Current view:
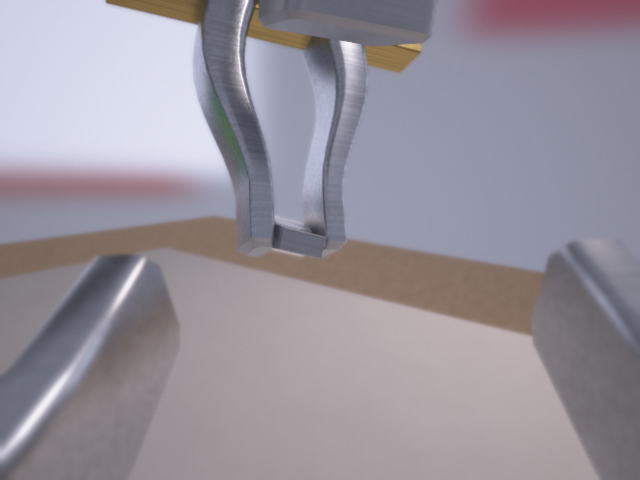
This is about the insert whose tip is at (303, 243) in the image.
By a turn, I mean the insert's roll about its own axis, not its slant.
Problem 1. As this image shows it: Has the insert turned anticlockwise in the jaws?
no

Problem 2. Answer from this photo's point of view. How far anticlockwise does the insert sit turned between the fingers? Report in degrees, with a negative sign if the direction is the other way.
-10

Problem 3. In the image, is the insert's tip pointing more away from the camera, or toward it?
toward

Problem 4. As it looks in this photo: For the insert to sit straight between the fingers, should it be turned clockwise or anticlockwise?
anticlockwise
